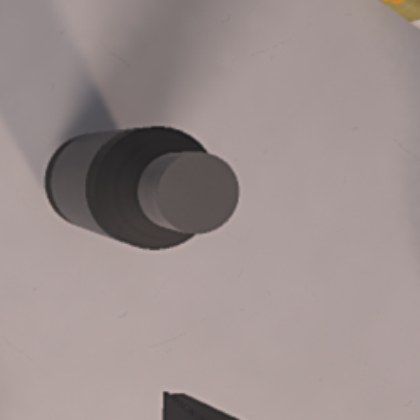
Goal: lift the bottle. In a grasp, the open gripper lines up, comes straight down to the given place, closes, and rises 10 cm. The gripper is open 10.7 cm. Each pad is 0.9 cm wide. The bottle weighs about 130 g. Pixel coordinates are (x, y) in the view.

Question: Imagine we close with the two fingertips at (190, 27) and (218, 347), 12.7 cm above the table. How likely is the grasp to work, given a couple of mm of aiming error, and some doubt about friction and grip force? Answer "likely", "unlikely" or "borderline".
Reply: unlikely
